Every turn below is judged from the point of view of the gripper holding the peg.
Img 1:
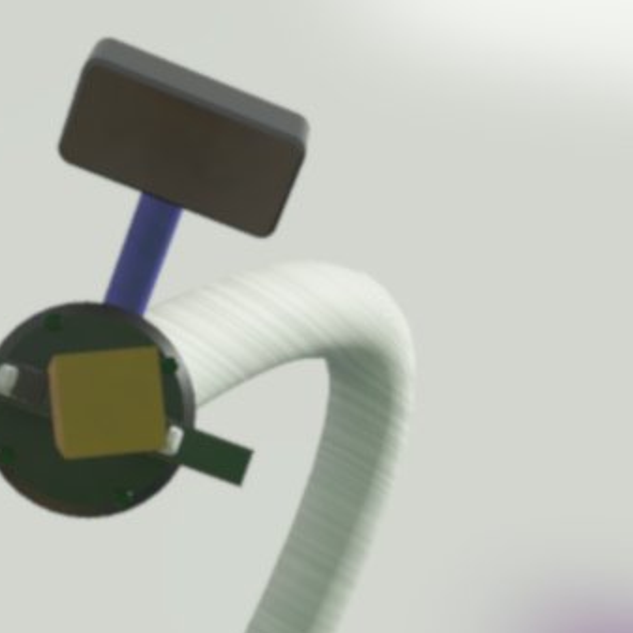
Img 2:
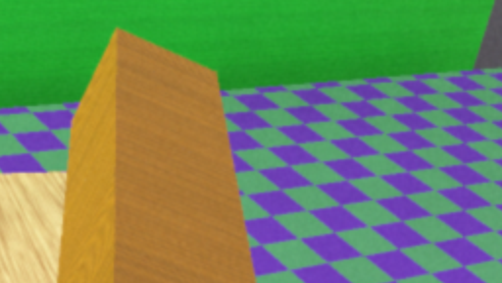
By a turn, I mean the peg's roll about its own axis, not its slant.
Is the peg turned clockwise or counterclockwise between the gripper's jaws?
clockwise
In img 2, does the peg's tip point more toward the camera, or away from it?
away
